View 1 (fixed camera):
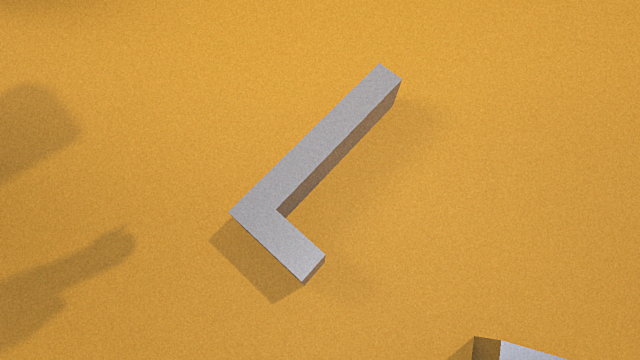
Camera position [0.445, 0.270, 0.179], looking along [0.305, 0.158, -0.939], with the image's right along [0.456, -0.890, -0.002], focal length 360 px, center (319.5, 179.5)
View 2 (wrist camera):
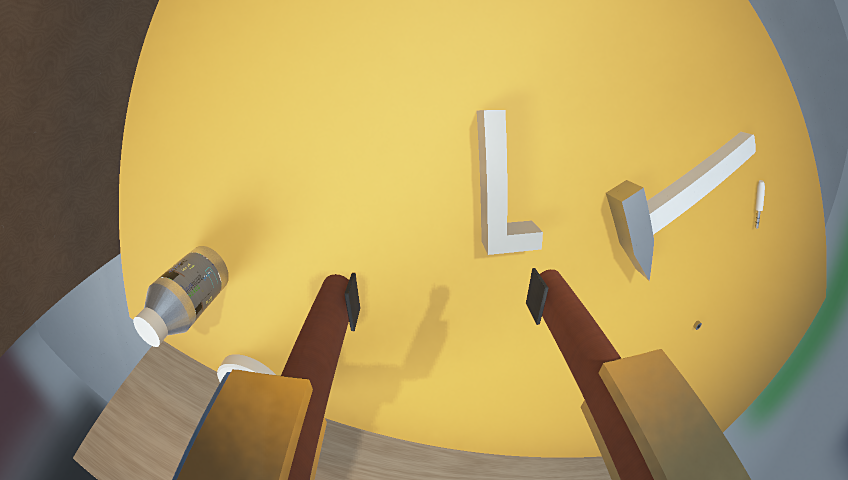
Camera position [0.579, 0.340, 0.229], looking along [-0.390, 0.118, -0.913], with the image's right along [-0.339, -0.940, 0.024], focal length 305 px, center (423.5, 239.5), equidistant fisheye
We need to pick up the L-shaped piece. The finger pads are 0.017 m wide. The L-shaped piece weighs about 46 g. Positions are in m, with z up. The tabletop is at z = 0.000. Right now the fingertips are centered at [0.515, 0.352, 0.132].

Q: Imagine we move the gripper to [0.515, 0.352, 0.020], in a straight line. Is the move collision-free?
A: No

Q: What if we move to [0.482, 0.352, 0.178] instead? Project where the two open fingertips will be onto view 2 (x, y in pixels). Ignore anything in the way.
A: [385, 441] and [574, 423]

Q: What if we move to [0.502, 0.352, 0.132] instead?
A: [371, 315] and [533, 309]

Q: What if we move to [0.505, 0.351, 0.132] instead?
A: [371, 309] and [534, 303]

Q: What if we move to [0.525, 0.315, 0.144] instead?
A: [445, 253] and [623, 248]

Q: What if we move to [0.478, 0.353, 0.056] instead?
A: [400, 271] and [500, 268]

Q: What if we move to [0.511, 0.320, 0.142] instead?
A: [442, 289] and [609, 280]

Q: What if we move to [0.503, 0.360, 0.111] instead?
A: [360, 291] and [502, 288]

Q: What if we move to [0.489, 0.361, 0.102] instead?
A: [373, 303] and [502, 299]
